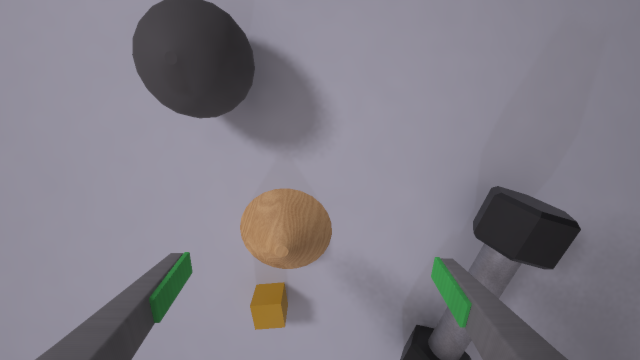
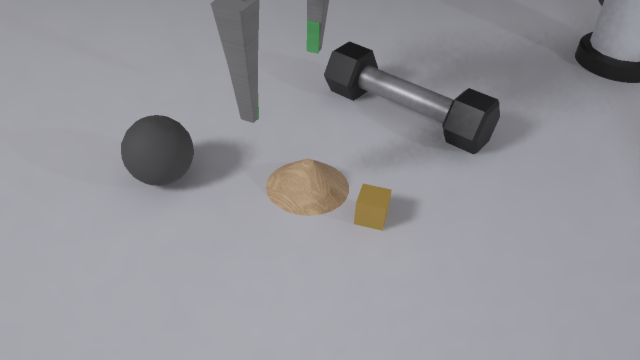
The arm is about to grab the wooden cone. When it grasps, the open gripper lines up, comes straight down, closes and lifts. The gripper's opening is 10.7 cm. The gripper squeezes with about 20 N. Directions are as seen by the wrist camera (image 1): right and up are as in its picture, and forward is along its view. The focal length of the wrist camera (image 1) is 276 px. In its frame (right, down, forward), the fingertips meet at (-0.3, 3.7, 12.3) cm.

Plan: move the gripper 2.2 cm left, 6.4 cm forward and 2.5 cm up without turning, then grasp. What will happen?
The fingers miss it, and close on air.

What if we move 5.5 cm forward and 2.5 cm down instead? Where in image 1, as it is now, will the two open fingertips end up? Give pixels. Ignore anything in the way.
(231, 276) and (397, 279)

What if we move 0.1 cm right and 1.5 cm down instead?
(194, 295) and (435, 299)

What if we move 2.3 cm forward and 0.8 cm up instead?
(211, 234) and (414, 238)

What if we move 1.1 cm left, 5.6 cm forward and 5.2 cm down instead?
(215, 316) and (380, 319)
